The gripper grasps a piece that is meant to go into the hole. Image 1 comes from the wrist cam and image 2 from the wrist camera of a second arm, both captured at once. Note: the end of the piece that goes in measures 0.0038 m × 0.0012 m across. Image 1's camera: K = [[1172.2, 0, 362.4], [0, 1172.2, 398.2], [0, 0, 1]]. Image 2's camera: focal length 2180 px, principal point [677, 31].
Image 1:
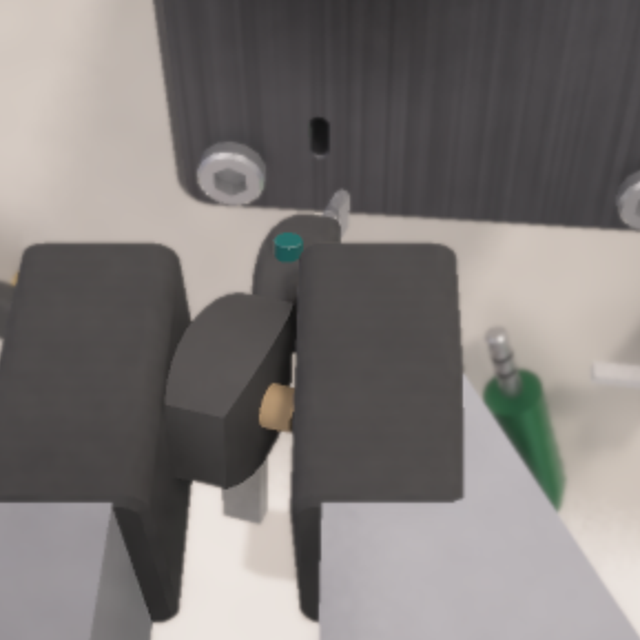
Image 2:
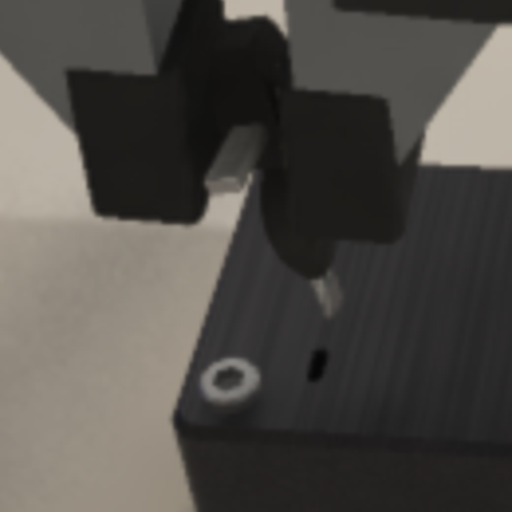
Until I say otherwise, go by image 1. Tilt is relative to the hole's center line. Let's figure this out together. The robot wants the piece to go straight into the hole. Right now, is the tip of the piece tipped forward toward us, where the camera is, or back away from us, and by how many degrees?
Back away from us, 10.1 degrees.
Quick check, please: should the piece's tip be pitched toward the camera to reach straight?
Yes
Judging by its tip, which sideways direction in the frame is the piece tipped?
Right
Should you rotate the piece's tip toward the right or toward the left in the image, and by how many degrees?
Toward the left, 13.5°
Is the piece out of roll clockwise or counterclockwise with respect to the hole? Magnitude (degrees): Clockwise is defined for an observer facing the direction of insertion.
Counterclockwise, 0.3°
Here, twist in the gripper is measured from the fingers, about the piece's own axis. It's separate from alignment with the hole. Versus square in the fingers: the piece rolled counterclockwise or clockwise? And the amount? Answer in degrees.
Clockwise, 2.8°
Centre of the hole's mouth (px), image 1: [319, 137]
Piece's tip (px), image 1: [342, 209]
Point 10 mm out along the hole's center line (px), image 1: [307, 215]
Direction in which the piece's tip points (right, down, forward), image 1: [0.28, -0.60, 0.75]
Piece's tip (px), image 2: [333, 306]
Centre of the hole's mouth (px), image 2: [317, 364]
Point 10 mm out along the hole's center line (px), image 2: [304, 297]
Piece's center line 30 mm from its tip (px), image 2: [240, 42]
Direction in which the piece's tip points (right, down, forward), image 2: [0.21, 0.86, 0.46]
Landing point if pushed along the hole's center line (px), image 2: [344, 366]
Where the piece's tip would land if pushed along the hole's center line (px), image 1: [351, 140]
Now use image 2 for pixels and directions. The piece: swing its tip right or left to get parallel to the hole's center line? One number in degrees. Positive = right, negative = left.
-7.8
